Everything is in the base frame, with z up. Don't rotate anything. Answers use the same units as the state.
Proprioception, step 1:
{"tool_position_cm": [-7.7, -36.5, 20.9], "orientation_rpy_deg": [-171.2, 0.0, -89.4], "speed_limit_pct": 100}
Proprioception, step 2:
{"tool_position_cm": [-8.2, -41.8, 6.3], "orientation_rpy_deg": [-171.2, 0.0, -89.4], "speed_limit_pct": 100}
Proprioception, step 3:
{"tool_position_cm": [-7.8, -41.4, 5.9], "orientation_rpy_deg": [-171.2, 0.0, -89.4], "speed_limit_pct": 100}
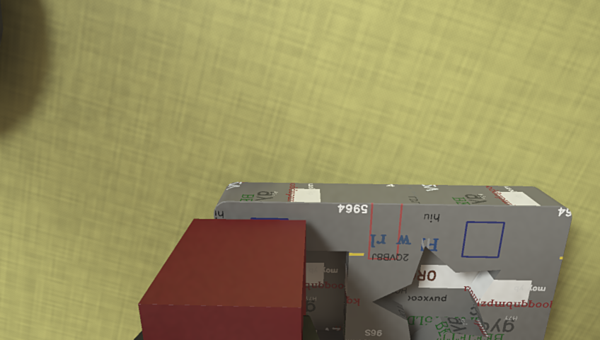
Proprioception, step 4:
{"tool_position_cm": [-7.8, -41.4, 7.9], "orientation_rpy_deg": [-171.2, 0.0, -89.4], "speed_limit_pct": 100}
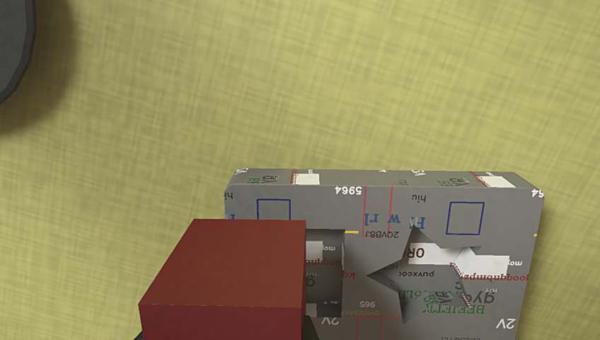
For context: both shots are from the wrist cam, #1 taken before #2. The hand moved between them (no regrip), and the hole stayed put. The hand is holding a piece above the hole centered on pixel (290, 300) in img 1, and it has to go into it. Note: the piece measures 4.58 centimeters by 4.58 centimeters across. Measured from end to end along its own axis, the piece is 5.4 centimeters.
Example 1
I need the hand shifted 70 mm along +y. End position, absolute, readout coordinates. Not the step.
[-7.8, -34.4, 7.9]
